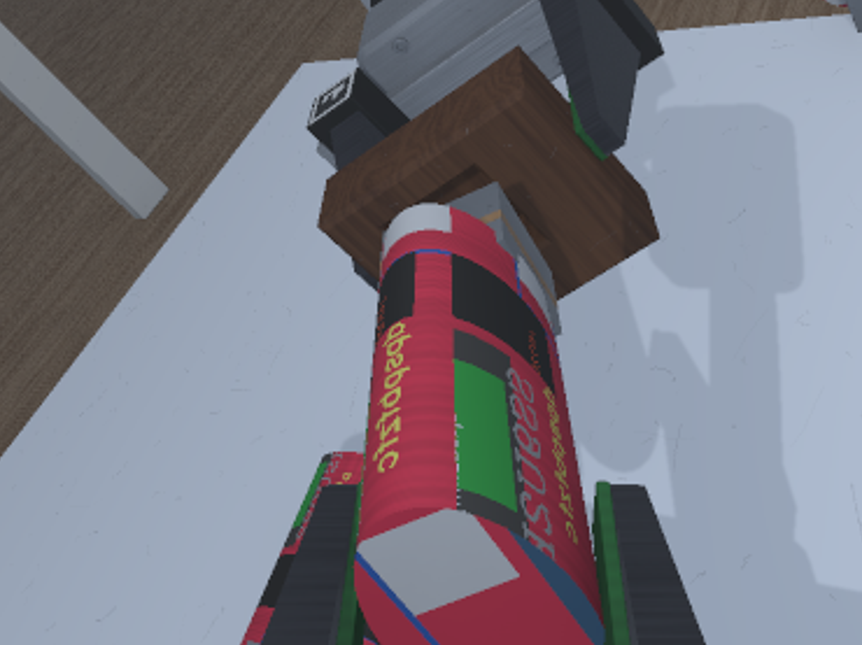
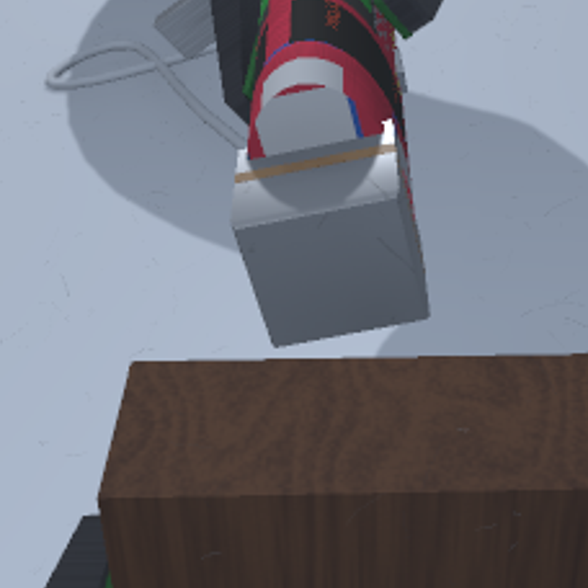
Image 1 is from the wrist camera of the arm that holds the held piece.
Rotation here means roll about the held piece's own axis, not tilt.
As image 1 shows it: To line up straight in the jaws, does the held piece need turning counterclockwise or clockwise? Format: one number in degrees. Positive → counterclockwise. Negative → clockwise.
-26.7
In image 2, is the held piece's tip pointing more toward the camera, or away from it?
toward
